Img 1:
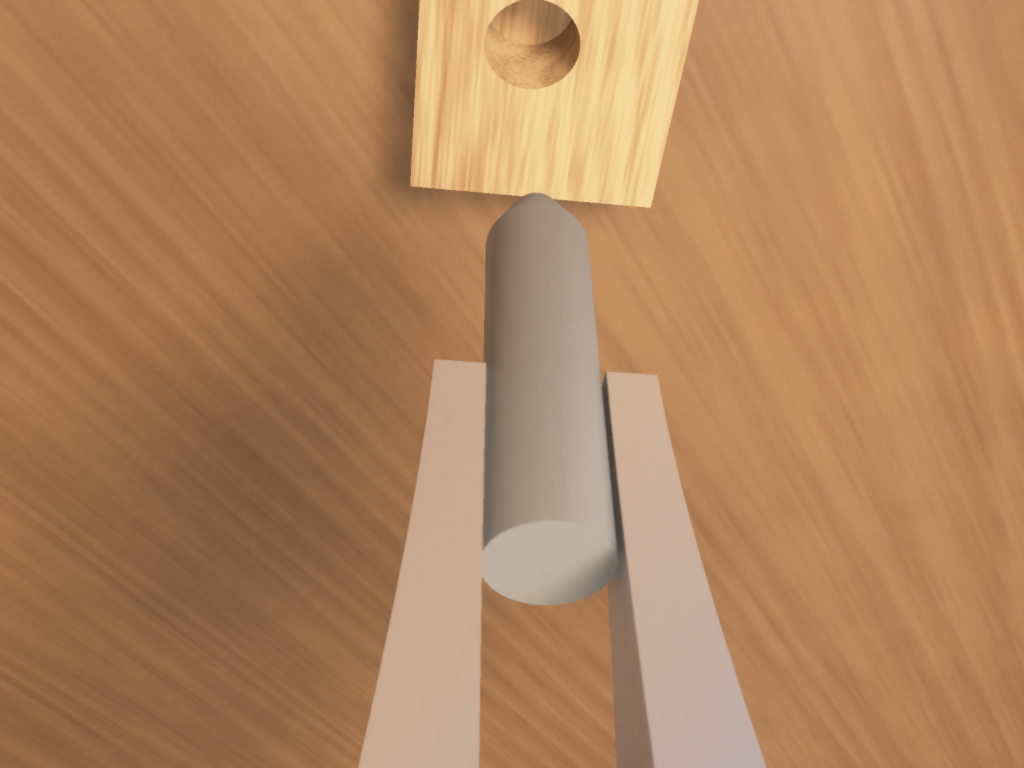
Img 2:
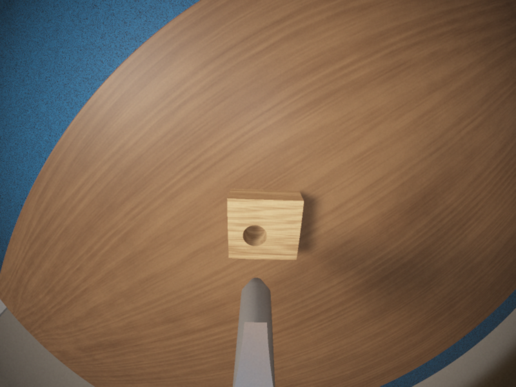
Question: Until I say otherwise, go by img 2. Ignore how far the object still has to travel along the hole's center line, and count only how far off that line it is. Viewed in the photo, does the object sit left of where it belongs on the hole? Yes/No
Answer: No
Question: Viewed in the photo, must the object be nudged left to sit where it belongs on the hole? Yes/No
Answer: Yes
